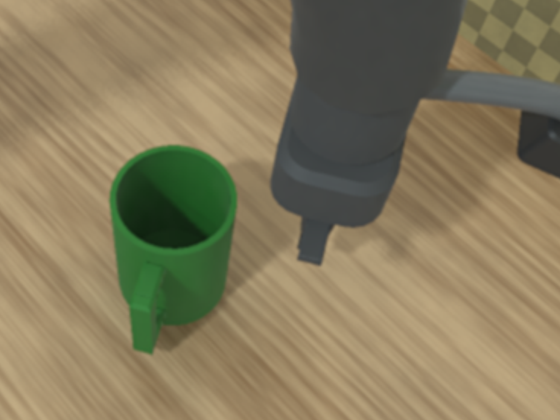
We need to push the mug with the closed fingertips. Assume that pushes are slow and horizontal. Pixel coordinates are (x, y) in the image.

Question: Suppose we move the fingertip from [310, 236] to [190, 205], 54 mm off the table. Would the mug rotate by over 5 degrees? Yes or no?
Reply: Yes
